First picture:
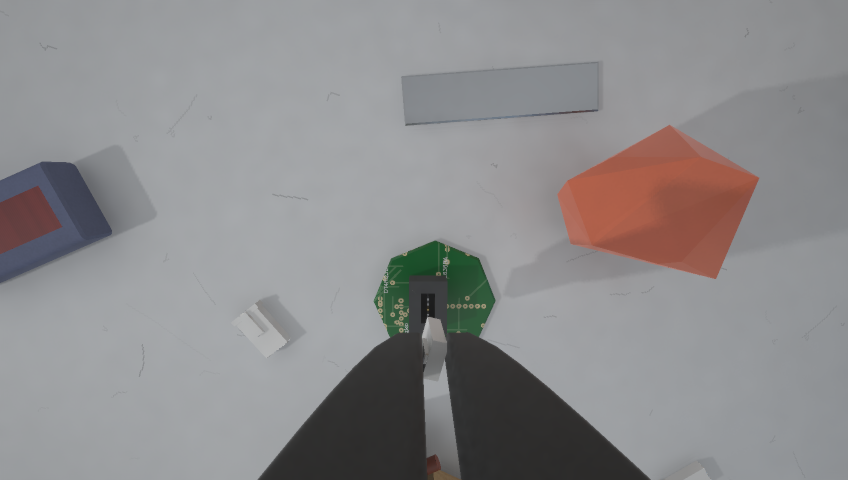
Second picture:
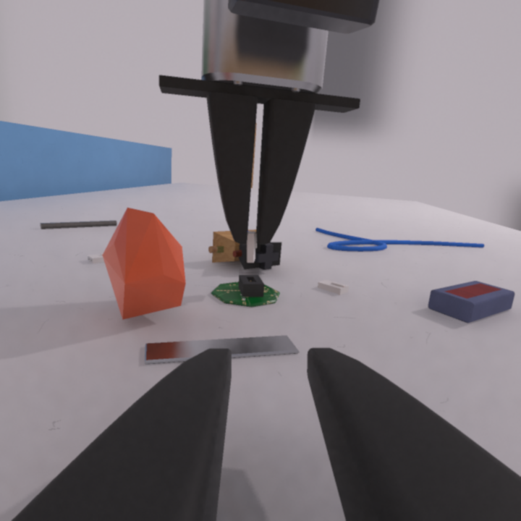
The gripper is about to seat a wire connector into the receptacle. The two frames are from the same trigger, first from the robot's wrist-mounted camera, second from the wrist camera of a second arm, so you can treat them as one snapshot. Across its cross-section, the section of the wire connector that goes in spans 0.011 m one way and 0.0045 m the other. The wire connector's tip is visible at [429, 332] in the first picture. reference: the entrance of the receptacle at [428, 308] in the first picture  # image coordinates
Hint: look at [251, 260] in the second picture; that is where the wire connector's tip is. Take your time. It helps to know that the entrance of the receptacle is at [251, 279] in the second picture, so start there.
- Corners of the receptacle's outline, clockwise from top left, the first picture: [421, 293], [435, 293], [434, 323], [421, 323]
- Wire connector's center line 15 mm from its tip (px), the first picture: [433, 353]
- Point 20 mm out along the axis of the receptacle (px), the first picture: [430, 329]
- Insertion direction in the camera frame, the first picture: [-0.02, -0.17, 0.99]
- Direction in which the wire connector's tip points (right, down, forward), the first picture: [-0.07, -0.20, 0.98]
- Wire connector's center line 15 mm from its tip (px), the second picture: [251, 239]
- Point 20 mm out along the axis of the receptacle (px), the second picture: [253, 251]
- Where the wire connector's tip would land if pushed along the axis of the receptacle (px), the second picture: [250, 277]
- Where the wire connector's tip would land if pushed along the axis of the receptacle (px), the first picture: [428, 319]

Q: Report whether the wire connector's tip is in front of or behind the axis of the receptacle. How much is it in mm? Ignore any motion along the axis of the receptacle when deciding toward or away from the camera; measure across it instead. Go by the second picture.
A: Behind, 4 mm

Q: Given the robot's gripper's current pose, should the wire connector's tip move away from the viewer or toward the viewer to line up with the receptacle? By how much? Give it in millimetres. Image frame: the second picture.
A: Toward, 4 mm

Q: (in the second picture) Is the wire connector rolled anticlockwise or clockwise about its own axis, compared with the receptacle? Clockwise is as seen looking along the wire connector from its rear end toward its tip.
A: Clockwise

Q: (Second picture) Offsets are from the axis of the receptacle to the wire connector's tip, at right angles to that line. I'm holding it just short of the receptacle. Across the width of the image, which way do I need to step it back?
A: To the right.

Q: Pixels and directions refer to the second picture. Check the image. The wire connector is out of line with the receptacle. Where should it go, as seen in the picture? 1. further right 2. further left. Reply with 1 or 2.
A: 1

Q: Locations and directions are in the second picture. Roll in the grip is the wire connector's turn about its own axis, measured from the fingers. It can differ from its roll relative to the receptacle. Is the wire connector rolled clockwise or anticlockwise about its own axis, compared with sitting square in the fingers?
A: Clockwise

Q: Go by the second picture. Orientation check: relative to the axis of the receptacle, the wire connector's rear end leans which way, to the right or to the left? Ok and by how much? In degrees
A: Left, 4 deg

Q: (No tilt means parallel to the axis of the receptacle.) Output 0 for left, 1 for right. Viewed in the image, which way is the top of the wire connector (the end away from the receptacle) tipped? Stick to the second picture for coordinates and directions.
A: 0

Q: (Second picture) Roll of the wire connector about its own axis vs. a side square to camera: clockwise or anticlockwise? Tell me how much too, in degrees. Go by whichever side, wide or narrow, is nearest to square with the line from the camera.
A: Unclear from this view: probably between 30 deg clockwise and 0 deg. I'd look again from closer, or from another side.

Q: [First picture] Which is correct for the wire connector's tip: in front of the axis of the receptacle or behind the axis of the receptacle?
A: Behind

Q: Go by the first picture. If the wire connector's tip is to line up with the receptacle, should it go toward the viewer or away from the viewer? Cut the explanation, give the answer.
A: Toward

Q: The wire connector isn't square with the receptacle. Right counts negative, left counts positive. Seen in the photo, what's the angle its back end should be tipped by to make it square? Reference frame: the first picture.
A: 3°

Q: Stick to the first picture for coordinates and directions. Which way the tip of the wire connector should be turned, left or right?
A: It should be turned to the right.
